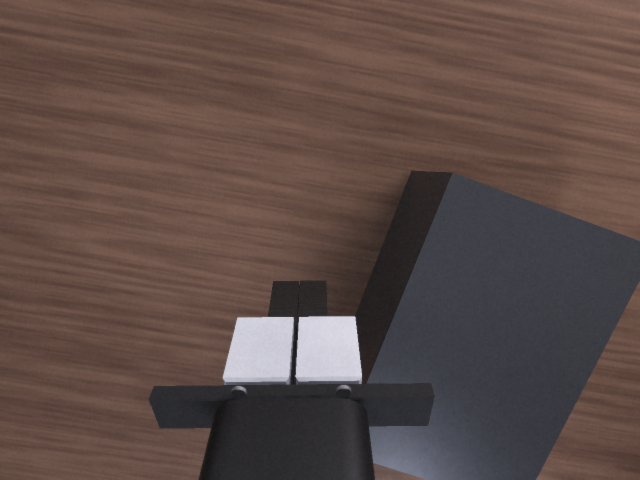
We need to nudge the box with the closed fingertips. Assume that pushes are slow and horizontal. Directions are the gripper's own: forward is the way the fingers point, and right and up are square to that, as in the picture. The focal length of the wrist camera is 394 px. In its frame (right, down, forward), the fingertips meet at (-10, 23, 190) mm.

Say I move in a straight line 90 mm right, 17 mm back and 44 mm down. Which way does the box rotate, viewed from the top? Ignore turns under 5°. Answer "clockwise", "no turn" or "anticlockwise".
anticlockwise

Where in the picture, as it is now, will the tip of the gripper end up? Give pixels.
(480, 376)

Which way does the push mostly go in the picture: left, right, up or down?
right

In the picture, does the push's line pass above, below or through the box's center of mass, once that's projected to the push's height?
Below it

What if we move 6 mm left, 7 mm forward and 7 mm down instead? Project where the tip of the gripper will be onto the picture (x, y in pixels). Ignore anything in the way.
(288, 289)

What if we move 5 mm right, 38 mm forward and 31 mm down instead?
(312, 288)

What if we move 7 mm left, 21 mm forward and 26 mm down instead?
(291, 300)

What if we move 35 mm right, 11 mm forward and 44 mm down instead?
(364, 335)

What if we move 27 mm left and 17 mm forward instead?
(248, 268)

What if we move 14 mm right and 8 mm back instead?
(328, 298)

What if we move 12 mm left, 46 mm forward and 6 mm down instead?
(282, 245)
